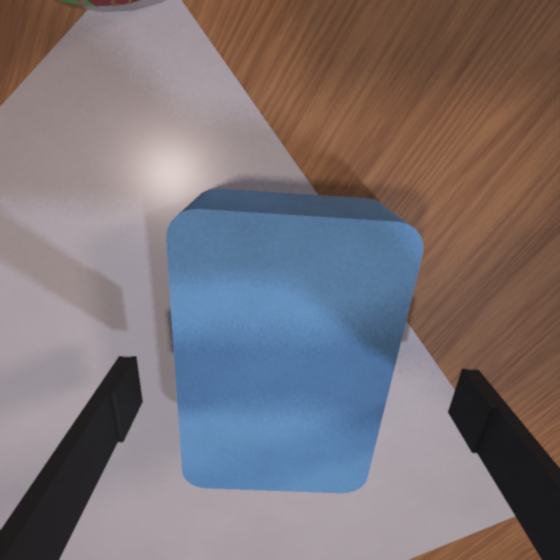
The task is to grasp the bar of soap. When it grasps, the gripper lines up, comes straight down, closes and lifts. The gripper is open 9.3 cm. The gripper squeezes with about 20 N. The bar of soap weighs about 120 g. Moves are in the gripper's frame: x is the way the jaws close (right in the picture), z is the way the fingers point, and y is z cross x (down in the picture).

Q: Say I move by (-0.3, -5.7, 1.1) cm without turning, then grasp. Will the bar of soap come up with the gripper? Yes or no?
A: No
